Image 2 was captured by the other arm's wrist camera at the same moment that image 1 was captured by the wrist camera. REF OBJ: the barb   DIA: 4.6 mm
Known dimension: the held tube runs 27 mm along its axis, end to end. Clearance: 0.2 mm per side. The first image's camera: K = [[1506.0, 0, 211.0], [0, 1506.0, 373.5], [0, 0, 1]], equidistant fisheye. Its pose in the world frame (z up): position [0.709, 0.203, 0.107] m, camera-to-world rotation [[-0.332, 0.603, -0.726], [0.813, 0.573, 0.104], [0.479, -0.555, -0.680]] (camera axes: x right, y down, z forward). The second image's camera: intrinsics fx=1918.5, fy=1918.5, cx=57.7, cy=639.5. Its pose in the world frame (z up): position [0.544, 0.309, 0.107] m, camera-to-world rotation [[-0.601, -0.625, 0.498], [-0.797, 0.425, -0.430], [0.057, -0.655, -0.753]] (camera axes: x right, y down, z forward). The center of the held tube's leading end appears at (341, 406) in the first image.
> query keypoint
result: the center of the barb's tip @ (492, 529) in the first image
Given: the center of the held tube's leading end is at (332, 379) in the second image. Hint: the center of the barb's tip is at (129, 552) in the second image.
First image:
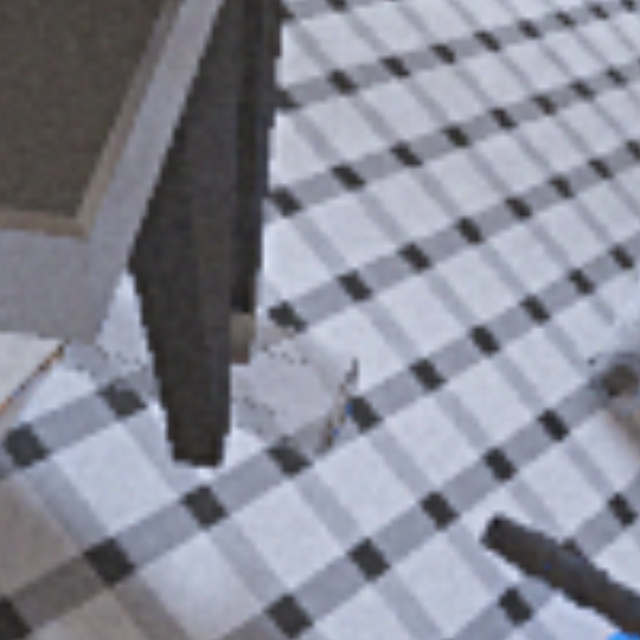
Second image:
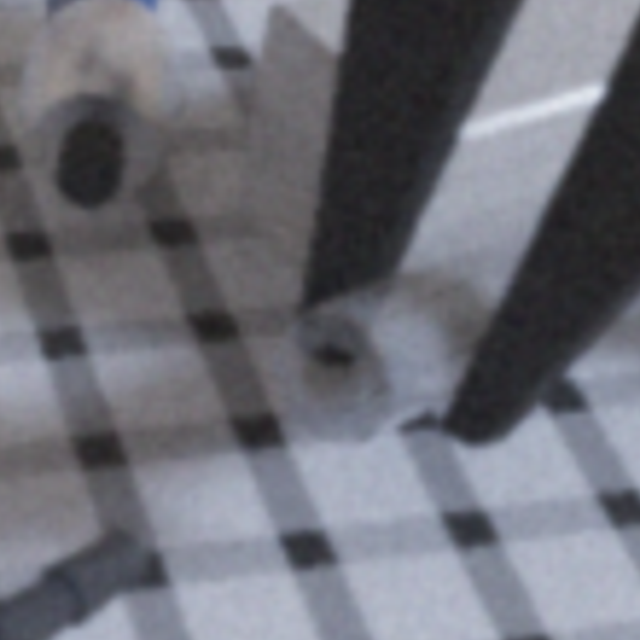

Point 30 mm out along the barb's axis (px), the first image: (224, 369)
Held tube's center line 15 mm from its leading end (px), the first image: (182, 350)
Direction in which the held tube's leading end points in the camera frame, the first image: [0.94, 0.33, 0.06]
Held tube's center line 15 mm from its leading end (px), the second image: (445, 325)
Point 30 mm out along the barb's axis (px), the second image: (418, 360)
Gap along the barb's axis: 19.8 mm
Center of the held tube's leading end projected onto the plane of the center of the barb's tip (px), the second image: (131, 509)
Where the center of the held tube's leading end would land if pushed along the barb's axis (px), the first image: (515, 512)
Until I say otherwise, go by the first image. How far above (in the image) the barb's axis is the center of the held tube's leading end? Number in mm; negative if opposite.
2.5
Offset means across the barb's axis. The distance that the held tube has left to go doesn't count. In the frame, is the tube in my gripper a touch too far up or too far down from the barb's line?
up
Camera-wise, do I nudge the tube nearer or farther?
farther
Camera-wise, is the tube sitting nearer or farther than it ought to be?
nearer
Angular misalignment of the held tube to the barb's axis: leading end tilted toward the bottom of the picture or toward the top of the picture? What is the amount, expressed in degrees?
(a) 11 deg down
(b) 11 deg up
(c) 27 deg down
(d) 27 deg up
b
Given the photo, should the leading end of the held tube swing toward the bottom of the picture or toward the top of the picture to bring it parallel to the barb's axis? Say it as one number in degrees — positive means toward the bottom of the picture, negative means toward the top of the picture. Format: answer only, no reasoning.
11
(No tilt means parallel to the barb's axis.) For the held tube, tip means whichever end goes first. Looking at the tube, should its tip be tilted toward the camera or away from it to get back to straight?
away
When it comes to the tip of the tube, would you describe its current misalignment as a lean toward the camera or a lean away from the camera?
Toward
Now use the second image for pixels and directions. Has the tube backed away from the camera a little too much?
No
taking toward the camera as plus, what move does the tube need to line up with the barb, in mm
-3.0 mm
